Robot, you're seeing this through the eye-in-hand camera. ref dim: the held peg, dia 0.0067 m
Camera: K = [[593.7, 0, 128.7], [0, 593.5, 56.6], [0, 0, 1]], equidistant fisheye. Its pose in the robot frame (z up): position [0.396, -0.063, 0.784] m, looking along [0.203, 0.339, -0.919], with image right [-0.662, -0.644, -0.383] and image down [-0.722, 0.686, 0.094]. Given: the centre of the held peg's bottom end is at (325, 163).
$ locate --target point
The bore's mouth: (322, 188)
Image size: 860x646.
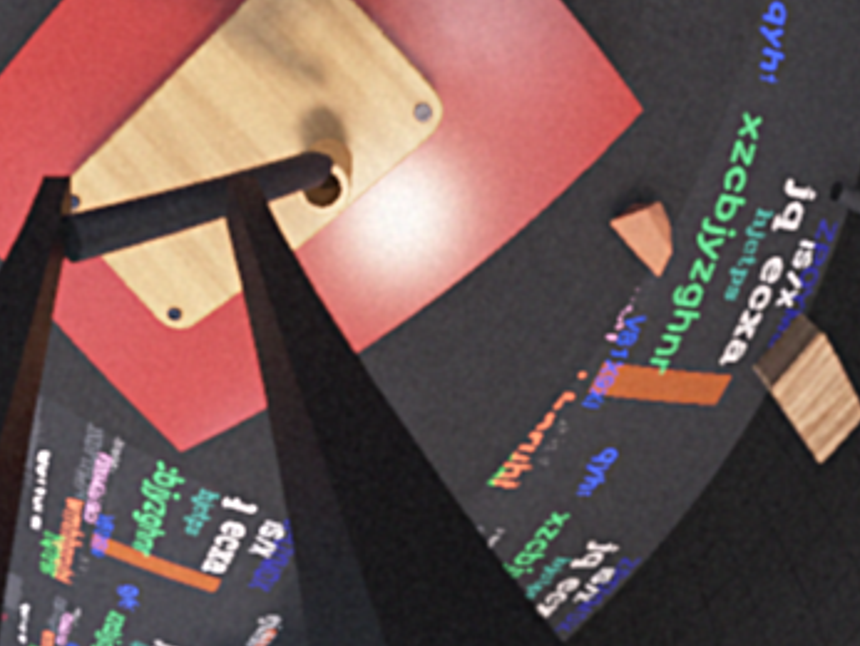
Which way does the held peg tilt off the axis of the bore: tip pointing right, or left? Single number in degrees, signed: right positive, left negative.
32.0

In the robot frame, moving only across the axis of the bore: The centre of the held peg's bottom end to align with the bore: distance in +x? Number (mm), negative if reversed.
-5

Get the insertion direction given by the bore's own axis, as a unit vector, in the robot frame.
[0.00, 0.00, -1.00]

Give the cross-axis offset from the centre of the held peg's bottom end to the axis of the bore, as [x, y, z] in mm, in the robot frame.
[-4.9, 6.1, 0.0]

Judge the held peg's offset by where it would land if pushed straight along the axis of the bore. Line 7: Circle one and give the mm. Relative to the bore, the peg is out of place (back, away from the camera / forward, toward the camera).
Forward, toward the camera, 8 mm

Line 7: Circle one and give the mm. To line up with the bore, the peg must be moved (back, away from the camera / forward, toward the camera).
Back, away from the camera, 8 mm

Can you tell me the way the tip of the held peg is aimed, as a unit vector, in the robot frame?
[-0.38, -0.39, -0.84]

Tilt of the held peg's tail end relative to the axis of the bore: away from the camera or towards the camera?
away
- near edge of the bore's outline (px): (327, 169)
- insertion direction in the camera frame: [0.38, -0.09, 0.92]
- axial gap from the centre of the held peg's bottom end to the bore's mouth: 9 mm
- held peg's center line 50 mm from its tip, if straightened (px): (289, 285)
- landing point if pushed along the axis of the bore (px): (328, 152)
